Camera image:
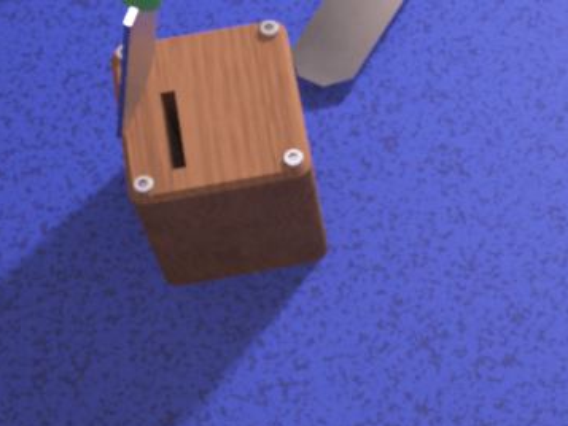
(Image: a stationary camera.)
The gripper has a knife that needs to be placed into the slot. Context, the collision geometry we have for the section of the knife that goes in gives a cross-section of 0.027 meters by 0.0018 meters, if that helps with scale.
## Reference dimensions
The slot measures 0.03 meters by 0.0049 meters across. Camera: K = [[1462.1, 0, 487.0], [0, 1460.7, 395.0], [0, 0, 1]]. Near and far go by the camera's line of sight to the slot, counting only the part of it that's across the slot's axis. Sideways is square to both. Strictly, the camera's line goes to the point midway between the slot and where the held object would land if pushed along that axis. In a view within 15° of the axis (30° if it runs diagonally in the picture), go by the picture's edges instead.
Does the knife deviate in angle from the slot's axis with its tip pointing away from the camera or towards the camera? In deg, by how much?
Away, 12 degrees
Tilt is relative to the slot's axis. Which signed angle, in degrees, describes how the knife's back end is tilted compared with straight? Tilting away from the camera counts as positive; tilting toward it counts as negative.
-12°
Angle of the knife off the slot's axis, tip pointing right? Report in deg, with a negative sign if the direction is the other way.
-12
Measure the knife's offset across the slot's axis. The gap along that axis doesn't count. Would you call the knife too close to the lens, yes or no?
Yes
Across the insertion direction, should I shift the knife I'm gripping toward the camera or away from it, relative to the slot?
I should shift it away from the camera.
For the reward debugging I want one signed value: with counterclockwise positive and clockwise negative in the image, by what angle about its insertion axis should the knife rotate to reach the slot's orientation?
27°
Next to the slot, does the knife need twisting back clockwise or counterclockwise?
counterclockwise
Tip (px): [133, 112]
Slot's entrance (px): [173, 129]
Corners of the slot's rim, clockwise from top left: [159, 93], [174, 90], [186, 167], [171, 169]
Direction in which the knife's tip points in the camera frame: [-0.26, 0.28, 0.92]
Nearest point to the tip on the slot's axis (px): [160, 94]
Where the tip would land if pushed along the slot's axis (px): [146, 147]
